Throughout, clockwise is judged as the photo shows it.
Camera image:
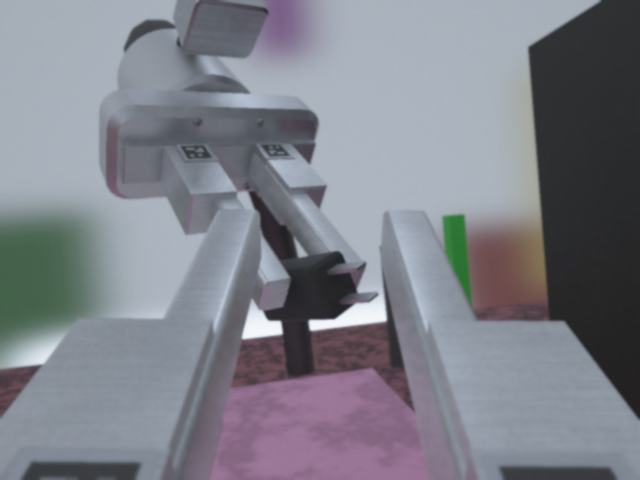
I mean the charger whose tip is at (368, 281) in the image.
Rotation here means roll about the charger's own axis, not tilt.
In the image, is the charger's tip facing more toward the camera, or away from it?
Toward
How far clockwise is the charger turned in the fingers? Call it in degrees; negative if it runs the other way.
-17
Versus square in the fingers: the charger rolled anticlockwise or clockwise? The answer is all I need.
Anticlockwise
